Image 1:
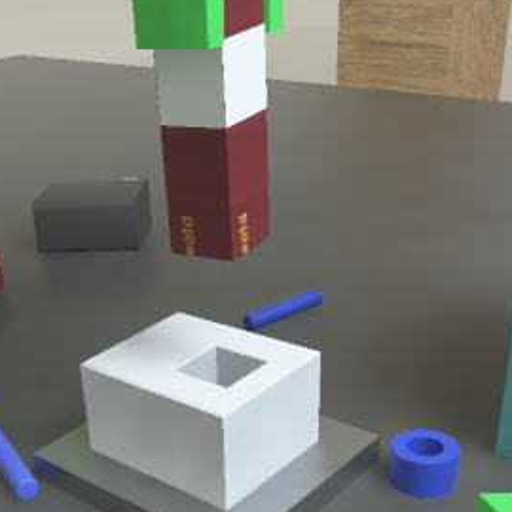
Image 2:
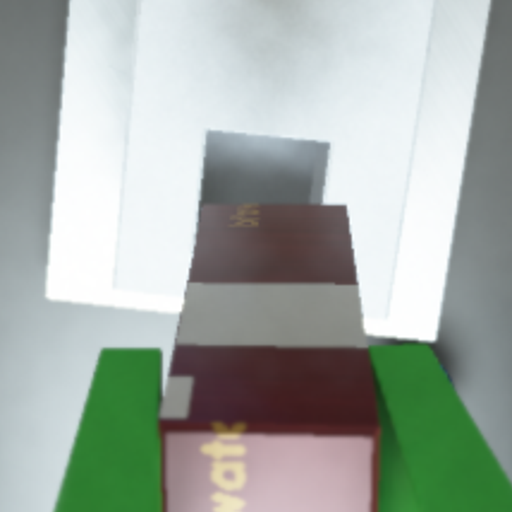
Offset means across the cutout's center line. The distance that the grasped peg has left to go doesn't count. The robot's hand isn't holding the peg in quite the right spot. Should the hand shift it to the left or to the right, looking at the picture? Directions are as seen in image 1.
It should shift it to the left.
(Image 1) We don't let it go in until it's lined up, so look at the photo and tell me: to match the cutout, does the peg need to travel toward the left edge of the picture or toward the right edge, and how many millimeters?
Toward the left edge, 1.1 mm
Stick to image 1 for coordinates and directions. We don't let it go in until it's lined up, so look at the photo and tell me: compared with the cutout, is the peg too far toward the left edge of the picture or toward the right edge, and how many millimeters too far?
Toward the right edge, 1.1 mm
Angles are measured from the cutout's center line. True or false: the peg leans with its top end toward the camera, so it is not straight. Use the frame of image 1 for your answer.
True
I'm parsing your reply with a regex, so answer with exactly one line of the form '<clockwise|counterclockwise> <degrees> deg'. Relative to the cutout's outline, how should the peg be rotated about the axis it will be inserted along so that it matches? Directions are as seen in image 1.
clockwise 6.7 deg
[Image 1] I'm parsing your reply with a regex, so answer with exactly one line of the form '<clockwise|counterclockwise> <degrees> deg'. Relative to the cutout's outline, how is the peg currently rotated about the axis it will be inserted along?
counterclockwise 6.7 deg
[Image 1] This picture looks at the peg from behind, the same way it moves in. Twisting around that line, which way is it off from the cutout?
Counterclockwise.
